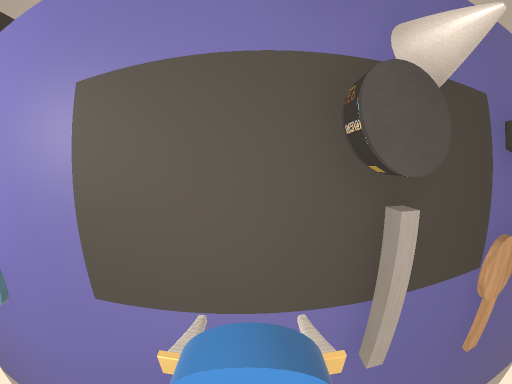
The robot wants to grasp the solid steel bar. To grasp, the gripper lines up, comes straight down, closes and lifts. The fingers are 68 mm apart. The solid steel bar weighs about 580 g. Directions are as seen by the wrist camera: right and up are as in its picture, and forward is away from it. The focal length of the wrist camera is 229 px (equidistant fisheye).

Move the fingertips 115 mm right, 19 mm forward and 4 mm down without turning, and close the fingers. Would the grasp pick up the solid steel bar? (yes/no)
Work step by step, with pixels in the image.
Open fingertips: [346, 306] and [408, 294]
Their height above the table: 7 mm
Way in: clear.
The fingers overlap it by 16 mm from their tips.
Width at the pads: 19 mm
Once gripped, the pads press on it head-on.
Weight: about 580 g
Center of mass: [388, 297], 5 mm horizontally from the middle of where it's gripped
The pads can hold that.
Answer: yes
